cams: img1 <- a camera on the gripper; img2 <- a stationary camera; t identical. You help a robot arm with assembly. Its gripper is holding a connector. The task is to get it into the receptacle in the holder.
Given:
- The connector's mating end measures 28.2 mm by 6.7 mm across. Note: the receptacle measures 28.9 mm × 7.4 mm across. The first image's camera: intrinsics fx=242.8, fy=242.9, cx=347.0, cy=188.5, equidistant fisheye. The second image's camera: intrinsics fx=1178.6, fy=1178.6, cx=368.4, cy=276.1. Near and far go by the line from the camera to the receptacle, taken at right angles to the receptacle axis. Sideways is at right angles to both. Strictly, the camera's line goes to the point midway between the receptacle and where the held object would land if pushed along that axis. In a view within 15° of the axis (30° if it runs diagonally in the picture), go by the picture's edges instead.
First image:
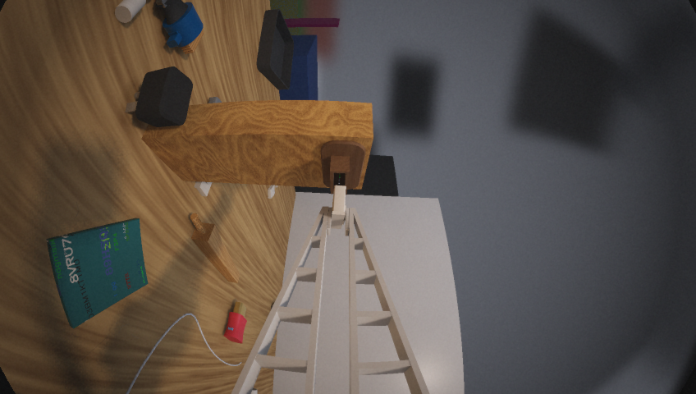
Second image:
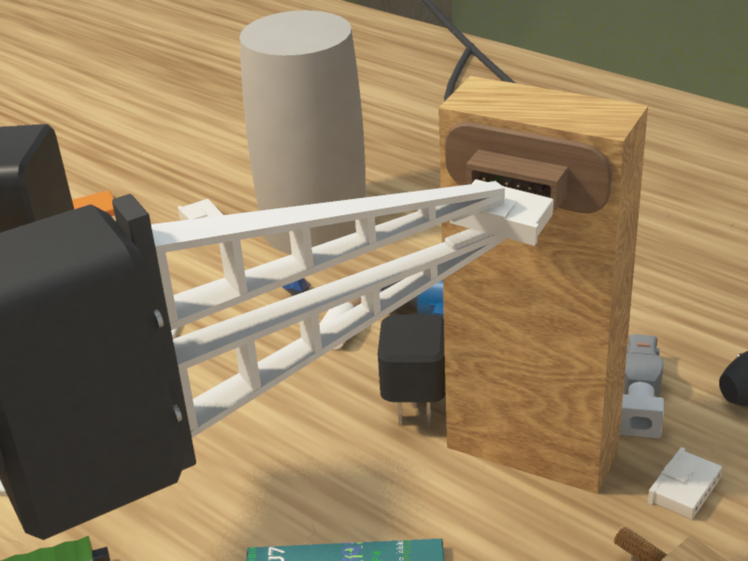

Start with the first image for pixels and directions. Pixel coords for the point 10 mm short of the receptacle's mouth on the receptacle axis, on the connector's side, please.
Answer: (338, 198)

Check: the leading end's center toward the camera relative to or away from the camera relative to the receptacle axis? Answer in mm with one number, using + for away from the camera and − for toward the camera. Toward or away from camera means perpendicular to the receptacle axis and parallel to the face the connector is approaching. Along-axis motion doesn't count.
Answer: +3.5

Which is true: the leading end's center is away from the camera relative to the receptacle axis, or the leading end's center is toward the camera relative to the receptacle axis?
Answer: Away

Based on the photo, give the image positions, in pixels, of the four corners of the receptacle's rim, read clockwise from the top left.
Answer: (333, 172), (345, 173), (344, 193), (333, 193)

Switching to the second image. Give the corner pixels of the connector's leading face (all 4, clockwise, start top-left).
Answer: (475, 178), (554, 198), (552, 215), (474, 195)

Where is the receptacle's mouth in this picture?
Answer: (510, 186)

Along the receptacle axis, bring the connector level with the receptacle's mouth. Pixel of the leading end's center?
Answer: (520, 188)

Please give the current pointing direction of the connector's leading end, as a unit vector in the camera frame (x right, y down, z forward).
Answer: [0.46, -0.54, 0.71]

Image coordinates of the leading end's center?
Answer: (513, 197)

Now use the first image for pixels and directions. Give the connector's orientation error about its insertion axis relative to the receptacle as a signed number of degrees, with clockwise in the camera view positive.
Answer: 3°

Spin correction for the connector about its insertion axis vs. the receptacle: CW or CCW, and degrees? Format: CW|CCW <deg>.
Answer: CCW 3

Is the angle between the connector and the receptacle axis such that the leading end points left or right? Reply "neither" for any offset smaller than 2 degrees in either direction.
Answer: neither

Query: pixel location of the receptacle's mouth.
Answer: (339, 184)

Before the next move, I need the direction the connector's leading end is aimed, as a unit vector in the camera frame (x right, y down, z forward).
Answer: [0.05, -0.90, 0.42]

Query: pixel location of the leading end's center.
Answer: (338, 194)

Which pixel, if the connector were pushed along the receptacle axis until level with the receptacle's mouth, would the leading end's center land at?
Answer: (339, 186)

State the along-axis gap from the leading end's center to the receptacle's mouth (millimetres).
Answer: 6.0 mm

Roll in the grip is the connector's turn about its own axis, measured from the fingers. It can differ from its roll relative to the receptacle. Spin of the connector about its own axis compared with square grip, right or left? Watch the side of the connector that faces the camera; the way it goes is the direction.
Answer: Right

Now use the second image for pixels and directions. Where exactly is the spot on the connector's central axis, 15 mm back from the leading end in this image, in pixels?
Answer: (496, 219)

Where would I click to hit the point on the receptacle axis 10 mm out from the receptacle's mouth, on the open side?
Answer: (499, 201)
